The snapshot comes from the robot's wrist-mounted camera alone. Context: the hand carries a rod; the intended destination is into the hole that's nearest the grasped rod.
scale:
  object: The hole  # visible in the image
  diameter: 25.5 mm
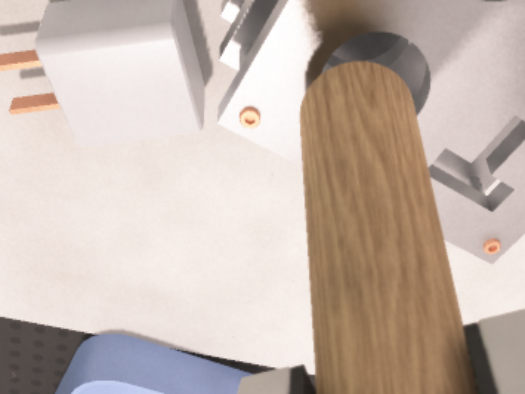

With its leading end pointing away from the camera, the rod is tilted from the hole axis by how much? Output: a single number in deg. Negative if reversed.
-1

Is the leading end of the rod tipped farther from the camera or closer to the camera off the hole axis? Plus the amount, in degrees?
1° closer

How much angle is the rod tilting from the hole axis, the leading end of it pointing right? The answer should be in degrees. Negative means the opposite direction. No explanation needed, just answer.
+1

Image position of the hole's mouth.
[375, 87]

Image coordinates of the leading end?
[356, 116]

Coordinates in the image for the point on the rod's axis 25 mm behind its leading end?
[367, 189]

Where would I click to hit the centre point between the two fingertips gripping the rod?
[392, 379]

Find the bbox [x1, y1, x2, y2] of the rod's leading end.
[299, 61, 413, 164]

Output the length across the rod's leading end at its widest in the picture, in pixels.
115

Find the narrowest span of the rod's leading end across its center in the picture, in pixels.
102

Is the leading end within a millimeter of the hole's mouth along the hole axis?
No

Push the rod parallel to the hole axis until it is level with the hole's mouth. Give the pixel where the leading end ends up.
[352, 91]
